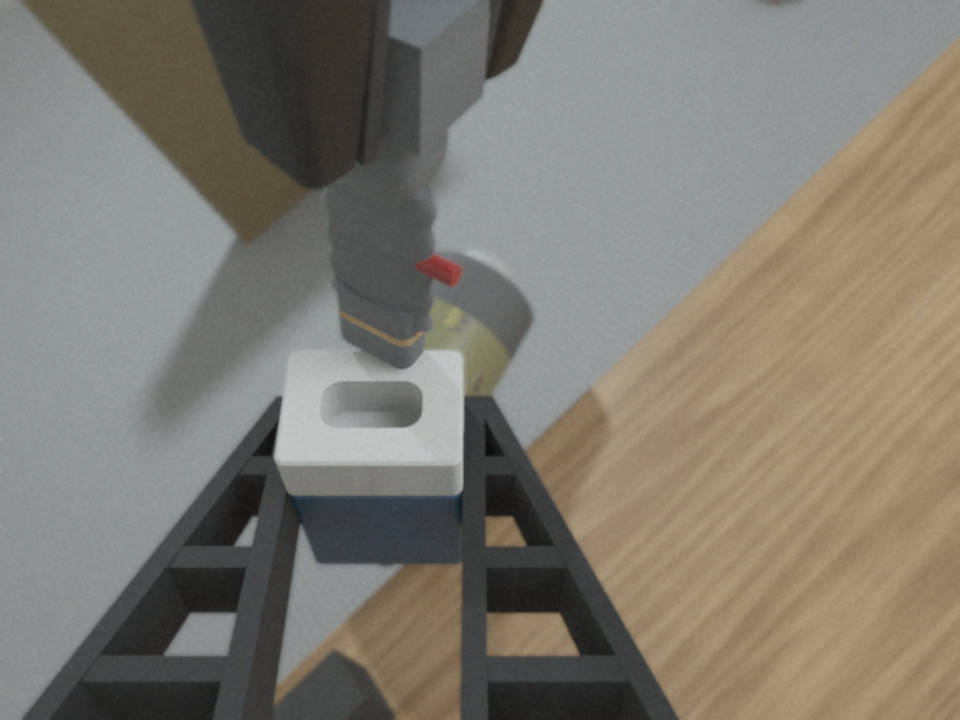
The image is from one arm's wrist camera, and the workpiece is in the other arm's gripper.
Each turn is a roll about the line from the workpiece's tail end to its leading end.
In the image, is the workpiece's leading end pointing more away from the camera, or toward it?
Away
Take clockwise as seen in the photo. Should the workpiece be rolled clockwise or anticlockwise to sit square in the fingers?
Clockwise
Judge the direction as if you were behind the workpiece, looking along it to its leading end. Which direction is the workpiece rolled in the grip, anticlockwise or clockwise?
Anticlockwise
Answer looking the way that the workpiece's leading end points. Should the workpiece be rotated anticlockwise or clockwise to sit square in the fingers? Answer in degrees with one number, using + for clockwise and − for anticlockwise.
9.7
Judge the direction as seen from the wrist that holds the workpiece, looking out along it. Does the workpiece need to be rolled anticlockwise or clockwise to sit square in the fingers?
Clockwise
